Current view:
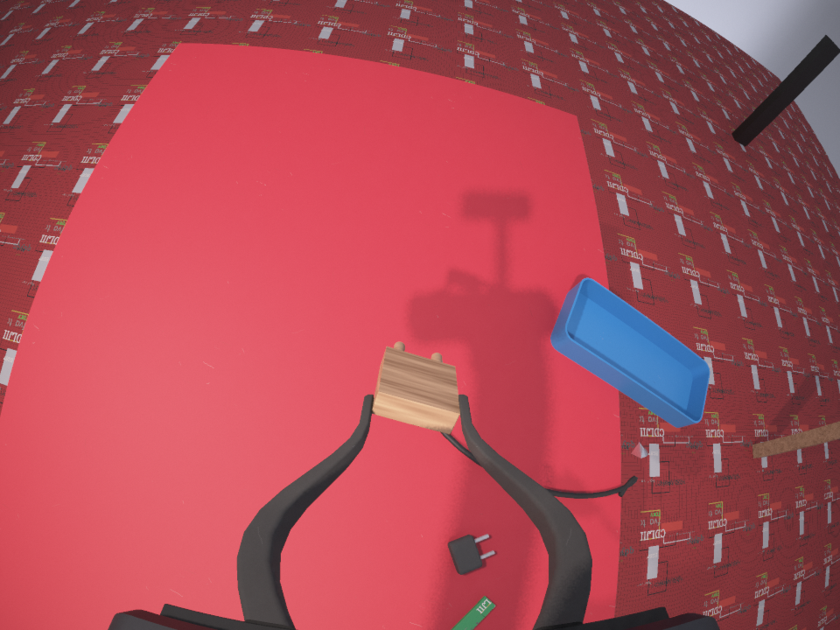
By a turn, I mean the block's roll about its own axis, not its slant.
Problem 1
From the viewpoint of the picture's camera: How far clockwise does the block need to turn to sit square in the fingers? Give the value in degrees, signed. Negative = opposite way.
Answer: -18

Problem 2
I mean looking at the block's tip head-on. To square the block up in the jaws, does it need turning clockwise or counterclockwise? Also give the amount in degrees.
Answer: 18 degrees clockwise

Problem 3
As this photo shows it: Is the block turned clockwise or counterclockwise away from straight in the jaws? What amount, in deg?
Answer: 18 degrees clockwise
